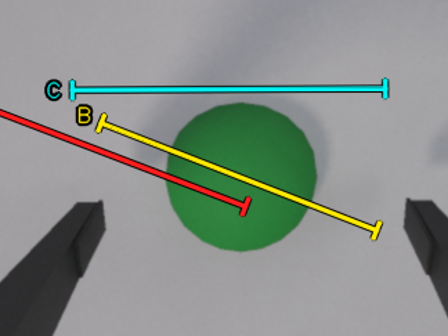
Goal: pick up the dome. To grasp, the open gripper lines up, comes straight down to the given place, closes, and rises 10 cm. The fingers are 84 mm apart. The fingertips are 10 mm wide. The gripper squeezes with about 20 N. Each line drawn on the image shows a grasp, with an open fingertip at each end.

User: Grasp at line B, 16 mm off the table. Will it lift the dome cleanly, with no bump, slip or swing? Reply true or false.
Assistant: false
